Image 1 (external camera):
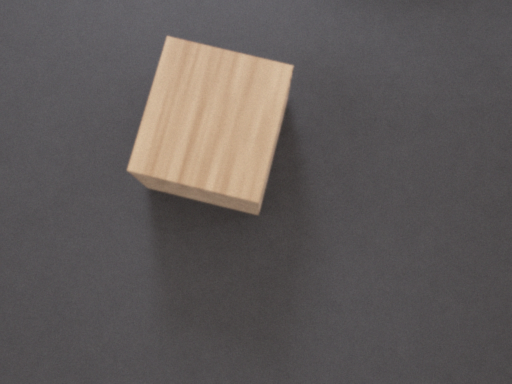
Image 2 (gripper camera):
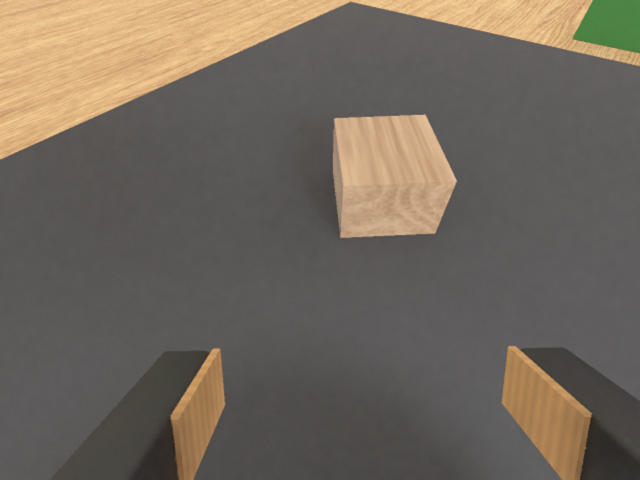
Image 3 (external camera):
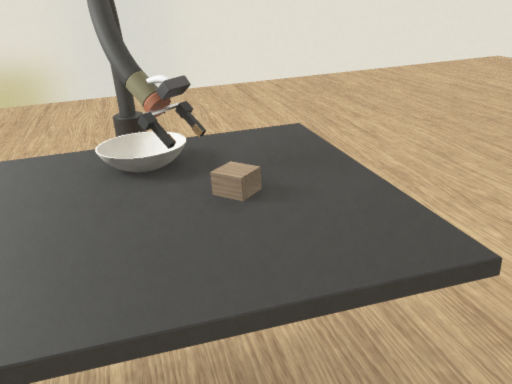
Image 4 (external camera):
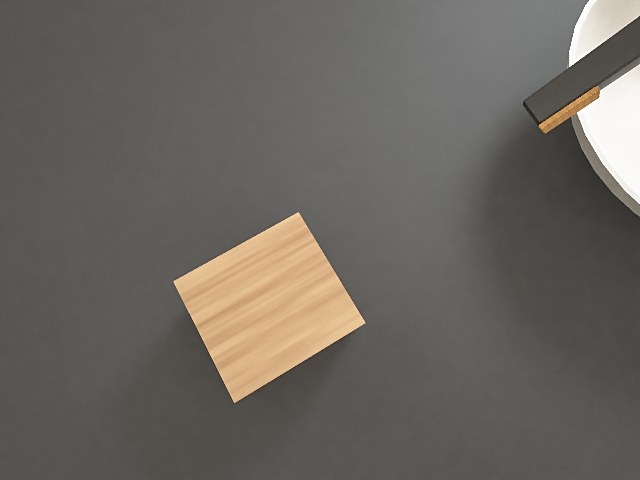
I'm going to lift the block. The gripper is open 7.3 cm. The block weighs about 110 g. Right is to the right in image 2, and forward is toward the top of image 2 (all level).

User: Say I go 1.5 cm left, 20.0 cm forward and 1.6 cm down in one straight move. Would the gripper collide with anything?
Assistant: No.
